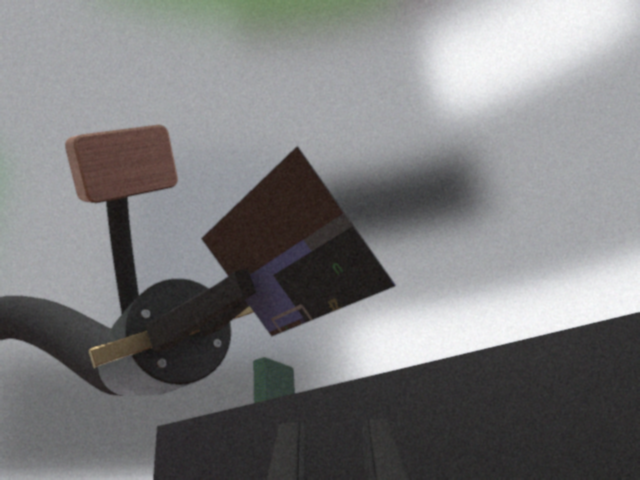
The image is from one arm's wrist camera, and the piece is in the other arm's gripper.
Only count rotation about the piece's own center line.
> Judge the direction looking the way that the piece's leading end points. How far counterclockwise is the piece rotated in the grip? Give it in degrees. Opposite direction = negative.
-18

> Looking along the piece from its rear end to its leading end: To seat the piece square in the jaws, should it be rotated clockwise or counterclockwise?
Counterclockwise
